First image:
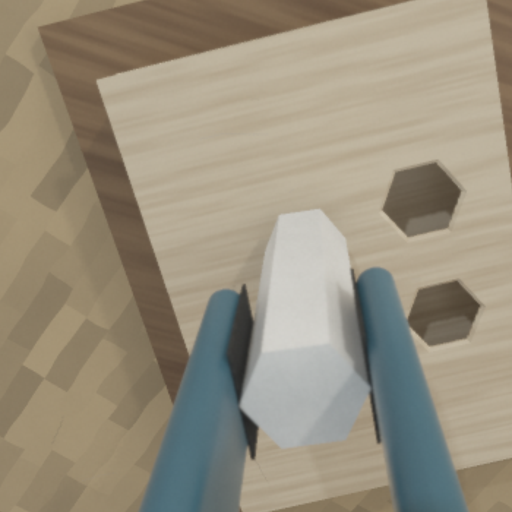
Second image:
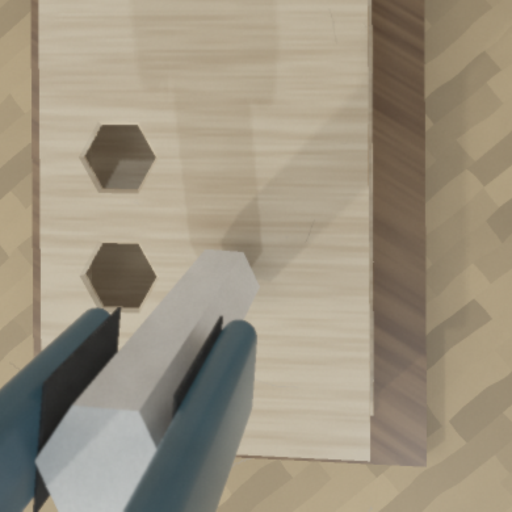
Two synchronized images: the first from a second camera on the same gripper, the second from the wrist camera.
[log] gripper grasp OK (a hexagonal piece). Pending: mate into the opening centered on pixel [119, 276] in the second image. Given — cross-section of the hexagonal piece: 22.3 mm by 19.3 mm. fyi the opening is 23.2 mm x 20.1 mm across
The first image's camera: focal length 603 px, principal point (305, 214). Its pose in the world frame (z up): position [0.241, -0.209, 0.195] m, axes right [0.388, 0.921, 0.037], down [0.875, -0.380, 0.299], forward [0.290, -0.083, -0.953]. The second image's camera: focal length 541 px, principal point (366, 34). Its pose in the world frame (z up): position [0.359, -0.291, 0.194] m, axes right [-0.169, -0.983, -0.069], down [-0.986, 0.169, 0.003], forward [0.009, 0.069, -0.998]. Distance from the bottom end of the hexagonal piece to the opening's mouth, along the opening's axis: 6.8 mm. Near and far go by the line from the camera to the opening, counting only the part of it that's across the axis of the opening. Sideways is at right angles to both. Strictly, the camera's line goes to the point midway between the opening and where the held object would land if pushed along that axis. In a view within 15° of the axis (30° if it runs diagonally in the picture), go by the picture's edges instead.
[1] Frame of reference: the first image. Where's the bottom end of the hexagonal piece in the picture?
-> (305, 244)
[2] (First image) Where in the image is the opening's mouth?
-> (422, 201)
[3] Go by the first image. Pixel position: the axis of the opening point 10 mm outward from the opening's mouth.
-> (431, 212)
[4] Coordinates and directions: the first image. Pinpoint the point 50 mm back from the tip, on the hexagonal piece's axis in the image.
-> (304, 340)
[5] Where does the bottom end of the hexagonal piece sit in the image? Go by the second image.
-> (222, 283)
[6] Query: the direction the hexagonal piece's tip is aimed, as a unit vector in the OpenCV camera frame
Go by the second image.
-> [0.03, 0.02, 1.00]
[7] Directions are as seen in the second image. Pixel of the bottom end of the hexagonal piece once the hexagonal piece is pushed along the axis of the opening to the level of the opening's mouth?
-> (229, 273)
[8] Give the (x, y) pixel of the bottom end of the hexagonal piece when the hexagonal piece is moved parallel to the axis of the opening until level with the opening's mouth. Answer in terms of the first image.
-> (304, 236)
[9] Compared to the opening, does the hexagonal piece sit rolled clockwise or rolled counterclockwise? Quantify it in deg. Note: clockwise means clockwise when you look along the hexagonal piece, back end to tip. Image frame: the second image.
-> clockwise, 4°
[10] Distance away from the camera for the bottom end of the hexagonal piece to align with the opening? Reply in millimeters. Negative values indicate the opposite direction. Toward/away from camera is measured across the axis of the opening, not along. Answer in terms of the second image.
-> 25.4
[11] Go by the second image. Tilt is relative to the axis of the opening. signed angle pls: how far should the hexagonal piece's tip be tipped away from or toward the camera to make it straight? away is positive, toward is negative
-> -2°
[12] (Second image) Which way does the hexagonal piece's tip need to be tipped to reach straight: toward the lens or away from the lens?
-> Toward the lens, by 2°.
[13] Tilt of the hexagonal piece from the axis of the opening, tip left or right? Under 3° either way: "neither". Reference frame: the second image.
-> neither
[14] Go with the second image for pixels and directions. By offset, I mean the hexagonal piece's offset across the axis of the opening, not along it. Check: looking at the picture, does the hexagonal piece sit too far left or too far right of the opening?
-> Too far right
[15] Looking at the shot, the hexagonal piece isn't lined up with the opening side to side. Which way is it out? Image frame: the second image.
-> Right
